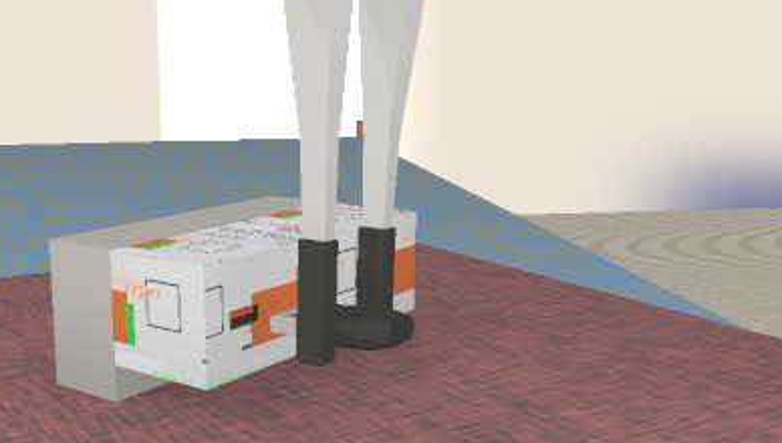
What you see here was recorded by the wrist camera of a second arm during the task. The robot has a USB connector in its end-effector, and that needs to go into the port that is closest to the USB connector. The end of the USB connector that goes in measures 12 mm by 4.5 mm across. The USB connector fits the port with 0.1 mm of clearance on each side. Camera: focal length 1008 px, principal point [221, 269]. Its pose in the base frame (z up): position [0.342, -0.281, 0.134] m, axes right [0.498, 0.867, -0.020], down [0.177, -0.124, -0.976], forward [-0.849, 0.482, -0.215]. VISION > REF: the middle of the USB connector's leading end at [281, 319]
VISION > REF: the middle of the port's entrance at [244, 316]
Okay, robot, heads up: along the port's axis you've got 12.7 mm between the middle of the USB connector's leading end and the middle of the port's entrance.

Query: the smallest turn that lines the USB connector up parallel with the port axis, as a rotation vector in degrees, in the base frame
[-1, 3, -6]
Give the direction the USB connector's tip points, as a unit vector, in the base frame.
[-0.90, -0.43, -0.06]
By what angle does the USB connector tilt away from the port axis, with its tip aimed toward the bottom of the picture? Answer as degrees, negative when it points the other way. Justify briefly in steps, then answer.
Tip at [281, 319]
30 mm back along its center line: [382, 329]
If it were straight, that would be at [375, 338]
The difference has a component of 10.6 px toward the top of the picture
At about 3.96 px/mm, that's 10.6 / 3.96 = 2.7 mm
Its tail end leans asin(2.7 / 30) = 5° that way, so its tip points toward the bottom of the picture
So: 5
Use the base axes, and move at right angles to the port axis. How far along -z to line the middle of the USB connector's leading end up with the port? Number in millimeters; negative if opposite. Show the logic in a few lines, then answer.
Move toward the bottom of the picture ≈ 1.1 mm, along [0.11, -0.31, -0.94]
Move to the far side ≈ -0.1 mm, along [-0.31, 0.89, -0.33]
z: 1.1 × -0.94 + -0.1 × -0.33 = -1.0 mm
So: 1.0
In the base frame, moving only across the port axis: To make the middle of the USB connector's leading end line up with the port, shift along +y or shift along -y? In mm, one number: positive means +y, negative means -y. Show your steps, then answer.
Move toward the bottom of the picture ≈ 1.1 mm, along [0.11, -0.31, -0.94]
Move to the far side ≈ -0.1 mm, along [-0.31, 0.89, -0.33]
y: 1.1 × -0.31 + -0.1 × 0.89 = -0.4 mm
So: -0.4
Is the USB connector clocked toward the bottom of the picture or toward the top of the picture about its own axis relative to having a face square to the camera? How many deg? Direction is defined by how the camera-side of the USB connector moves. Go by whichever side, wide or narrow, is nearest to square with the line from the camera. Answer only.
down, 15 deg
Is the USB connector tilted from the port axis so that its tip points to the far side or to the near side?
near side
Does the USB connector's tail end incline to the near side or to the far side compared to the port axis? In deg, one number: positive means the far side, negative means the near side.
5
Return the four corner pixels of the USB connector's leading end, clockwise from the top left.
[269, 316], [292, 307], [293, 323], [270, 332]
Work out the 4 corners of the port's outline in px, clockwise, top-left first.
[230, 312], [258, 304], [258, 320], [230, 329]
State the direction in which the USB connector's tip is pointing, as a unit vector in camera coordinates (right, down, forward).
[-0.82, -0.05, 0.57]
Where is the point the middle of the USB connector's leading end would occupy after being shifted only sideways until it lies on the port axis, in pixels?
[280, 324]
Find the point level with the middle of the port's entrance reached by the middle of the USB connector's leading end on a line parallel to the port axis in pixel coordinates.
[245, 312]
